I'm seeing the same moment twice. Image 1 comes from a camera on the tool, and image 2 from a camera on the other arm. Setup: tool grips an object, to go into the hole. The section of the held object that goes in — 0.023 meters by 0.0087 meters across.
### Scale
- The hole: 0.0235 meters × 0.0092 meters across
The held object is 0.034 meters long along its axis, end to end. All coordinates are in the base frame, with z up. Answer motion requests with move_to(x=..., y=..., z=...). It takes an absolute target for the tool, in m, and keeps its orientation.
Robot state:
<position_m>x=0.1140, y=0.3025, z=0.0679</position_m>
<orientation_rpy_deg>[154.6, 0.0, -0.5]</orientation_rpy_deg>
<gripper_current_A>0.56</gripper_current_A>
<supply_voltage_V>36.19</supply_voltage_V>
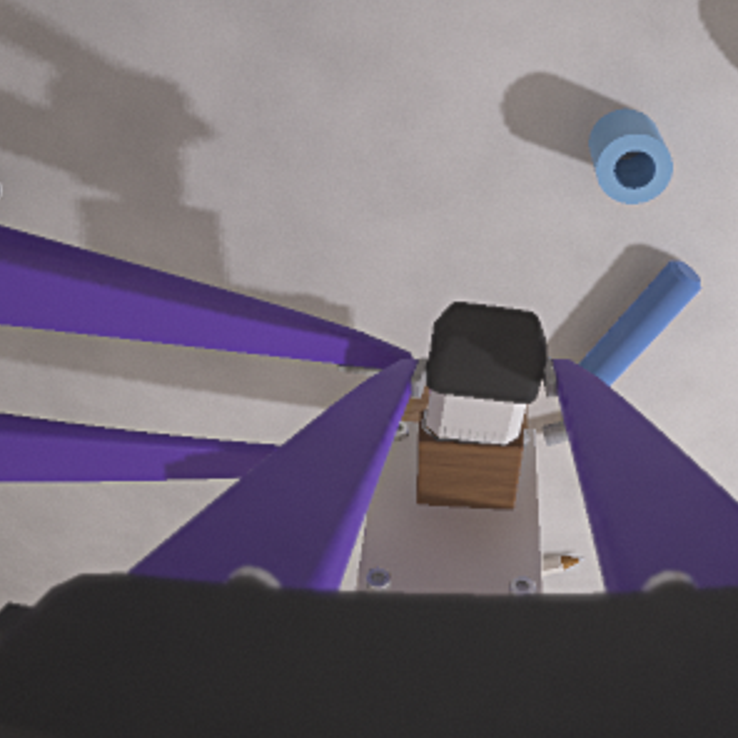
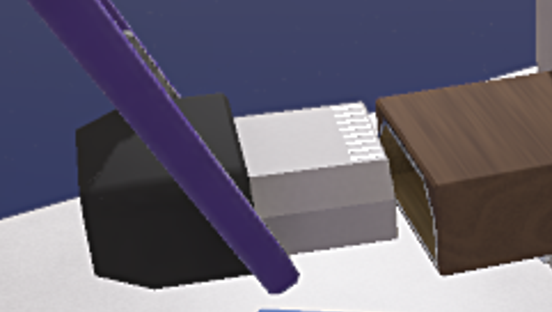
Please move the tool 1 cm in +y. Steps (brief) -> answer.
Now at x=0.1140, y=0.3025, z=0.0679
Move by x=0.0000, y=0.0100, z=0.0000
x: 0.1140 + 0.0000 = 0.1140
y: 0.3025 + 0.0100 = 0.3125
z: 0.0679 + 0.0000 = 0.0679
=> move_to(x=0.1140, y=0.3125, z=0.0679)
